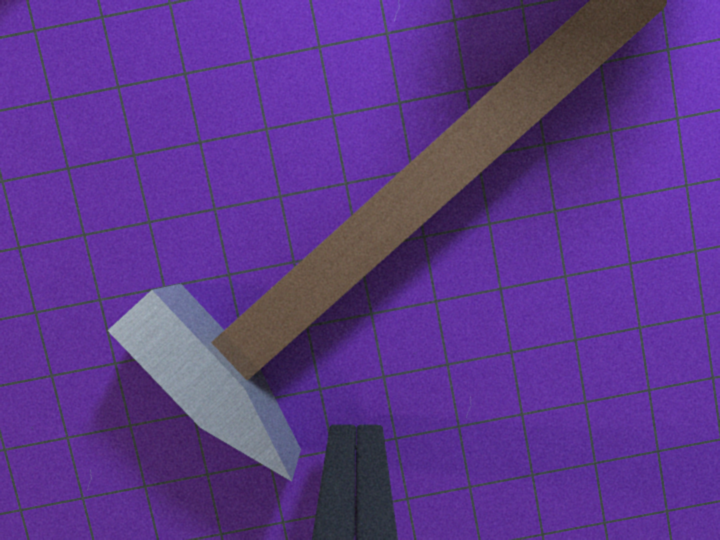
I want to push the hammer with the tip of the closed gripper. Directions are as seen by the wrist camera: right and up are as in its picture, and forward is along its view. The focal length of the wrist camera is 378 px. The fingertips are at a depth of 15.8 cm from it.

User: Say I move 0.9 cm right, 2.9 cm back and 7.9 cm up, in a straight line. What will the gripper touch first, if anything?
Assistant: Nothing

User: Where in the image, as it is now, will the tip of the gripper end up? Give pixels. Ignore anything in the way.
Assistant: (380, 260)

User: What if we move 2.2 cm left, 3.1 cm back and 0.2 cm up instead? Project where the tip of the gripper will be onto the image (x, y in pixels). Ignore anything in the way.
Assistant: (288, 489)

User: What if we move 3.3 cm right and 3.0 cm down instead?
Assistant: (435, 522)

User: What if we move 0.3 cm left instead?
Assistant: (349, 450)

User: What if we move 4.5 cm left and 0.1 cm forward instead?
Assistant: (248, 449)
